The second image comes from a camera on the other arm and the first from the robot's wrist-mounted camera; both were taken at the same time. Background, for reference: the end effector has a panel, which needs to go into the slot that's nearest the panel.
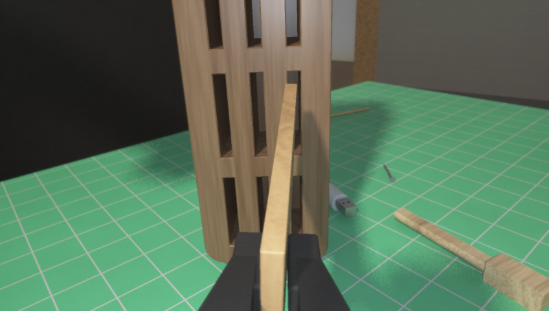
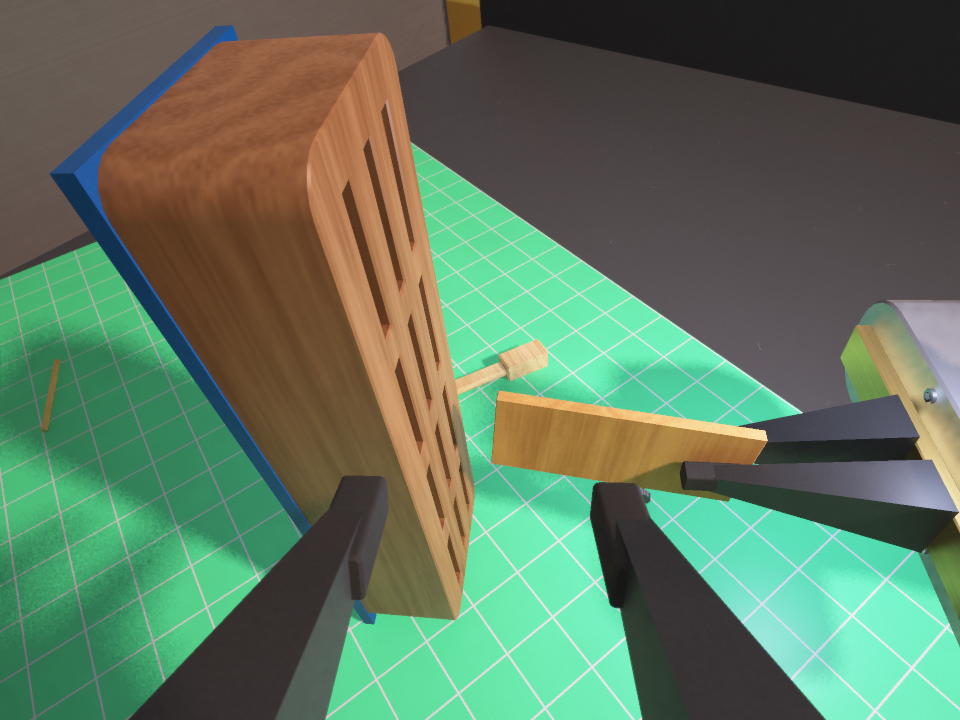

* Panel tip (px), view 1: x=289, y=128
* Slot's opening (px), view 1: x=295, y=115
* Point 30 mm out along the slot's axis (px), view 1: x=297, y=140
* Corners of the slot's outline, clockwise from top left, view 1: x=287, y=71, x=300, y=71, x=301, y=155, x=289, y=156
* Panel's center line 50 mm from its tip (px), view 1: x=282, y=204
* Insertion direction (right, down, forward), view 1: [0.03, -0.39, 0.92]
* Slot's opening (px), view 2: x=451, y=421
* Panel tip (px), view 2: x=494, y=428
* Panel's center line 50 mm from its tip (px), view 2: x=634, y=450
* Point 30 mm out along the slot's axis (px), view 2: x=533, y=424
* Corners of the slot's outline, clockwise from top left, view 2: x=445, y=381, x=458, y=444, x=456, y=455, x=442, y=394
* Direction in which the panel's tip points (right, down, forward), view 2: [-0.99, -0.14, 0.09]
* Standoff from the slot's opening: 16.2 mm
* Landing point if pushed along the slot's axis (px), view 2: x=450, y=427
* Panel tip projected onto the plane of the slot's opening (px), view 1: x=289, y=116

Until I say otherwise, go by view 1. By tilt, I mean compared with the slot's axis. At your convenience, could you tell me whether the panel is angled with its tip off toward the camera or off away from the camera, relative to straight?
Toward

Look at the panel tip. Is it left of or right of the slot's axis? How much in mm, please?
Left, 2.6 mm

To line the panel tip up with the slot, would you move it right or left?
Right

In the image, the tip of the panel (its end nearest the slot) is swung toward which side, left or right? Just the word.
right

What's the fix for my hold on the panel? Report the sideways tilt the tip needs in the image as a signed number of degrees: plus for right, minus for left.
-4°

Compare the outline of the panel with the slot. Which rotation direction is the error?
Clockwise

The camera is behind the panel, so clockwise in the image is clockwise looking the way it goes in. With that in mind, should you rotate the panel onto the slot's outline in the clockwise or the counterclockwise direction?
Rotate it in the counterclockwise direction.

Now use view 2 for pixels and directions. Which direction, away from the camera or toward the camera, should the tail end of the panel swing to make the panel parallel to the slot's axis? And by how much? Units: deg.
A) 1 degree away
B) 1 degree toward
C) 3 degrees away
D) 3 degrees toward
D

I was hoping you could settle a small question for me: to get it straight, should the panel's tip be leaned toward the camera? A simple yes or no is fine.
No

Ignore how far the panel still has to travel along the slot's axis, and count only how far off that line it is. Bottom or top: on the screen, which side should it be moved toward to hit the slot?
top

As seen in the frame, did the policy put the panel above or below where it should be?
Below
